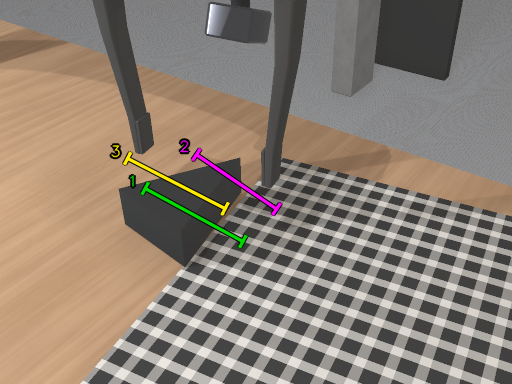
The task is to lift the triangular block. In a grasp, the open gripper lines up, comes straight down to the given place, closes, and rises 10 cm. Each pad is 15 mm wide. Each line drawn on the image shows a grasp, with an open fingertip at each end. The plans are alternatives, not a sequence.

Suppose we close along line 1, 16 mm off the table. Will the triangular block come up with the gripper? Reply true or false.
true

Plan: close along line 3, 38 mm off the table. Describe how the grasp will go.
The fingers miss it, and close on air.

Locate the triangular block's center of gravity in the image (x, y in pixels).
(183, 208)
